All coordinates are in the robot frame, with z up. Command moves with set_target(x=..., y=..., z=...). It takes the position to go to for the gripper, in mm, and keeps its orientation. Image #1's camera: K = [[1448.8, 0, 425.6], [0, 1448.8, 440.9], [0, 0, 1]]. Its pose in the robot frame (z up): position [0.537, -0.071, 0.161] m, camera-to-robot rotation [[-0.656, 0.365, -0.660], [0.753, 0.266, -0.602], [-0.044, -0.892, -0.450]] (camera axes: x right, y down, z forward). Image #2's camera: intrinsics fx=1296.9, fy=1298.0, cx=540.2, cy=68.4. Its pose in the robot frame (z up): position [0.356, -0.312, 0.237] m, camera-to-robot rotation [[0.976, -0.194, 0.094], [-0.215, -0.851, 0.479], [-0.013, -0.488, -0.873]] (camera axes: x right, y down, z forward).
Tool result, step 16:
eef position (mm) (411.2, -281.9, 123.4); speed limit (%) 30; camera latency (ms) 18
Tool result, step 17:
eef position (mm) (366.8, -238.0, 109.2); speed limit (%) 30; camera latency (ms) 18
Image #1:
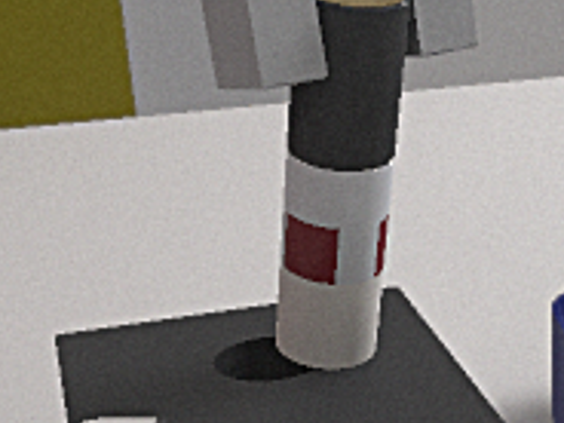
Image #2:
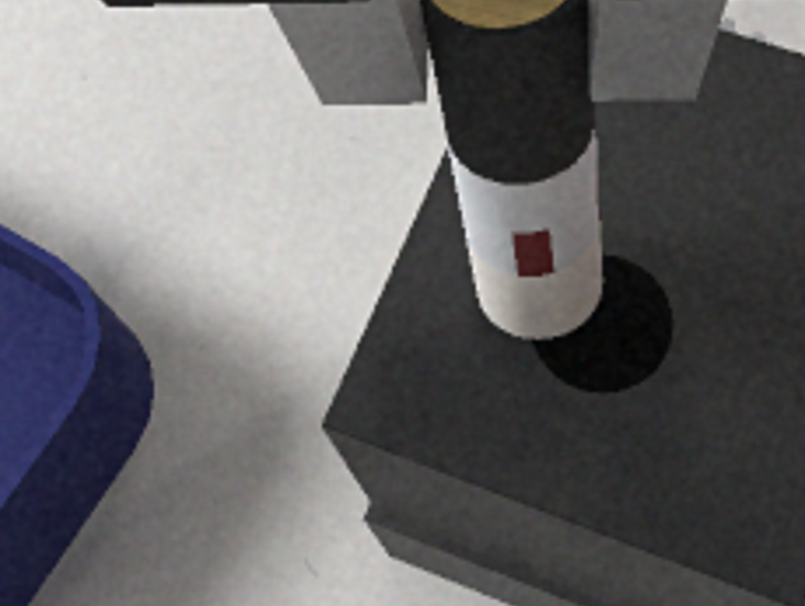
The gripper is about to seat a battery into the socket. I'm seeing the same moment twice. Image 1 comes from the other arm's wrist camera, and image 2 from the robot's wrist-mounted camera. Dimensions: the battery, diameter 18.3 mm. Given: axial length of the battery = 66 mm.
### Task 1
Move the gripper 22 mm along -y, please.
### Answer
set_target(x=366.8, y=-260.0, z=109.2)

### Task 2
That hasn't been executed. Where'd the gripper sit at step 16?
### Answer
(411.2, -281.9, 123.4)
